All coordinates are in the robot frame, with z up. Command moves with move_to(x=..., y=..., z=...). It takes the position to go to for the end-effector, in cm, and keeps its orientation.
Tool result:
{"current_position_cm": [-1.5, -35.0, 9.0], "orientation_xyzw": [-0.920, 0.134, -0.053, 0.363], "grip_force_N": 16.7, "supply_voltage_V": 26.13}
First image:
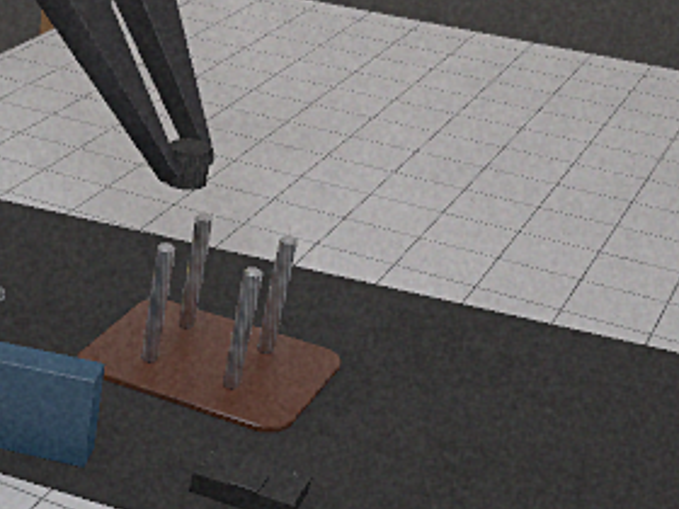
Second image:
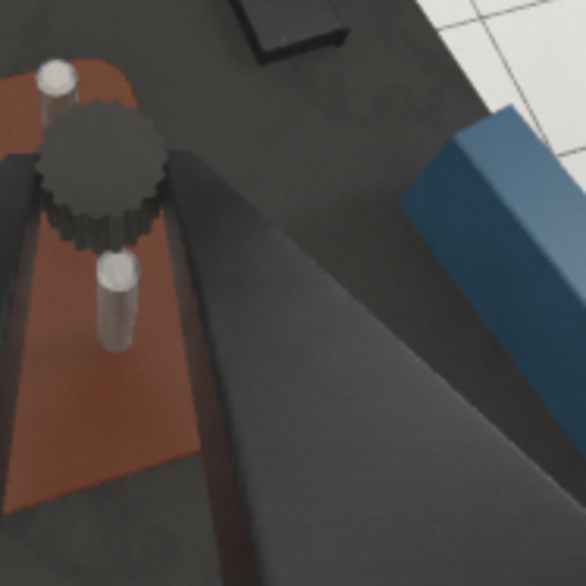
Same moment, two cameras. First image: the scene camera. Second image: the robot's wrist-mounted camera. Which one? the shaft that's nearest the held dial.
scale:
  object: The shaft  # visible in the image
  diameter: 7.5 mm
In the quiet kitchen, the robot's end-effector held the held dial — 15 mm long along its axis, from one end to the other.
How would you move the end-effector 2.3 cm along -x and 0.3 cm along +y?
move_to(x=-3.8, y=-34.7, z=9.0)
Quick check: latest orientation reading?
[-0.920, 0.134, -0.053, 0.363]
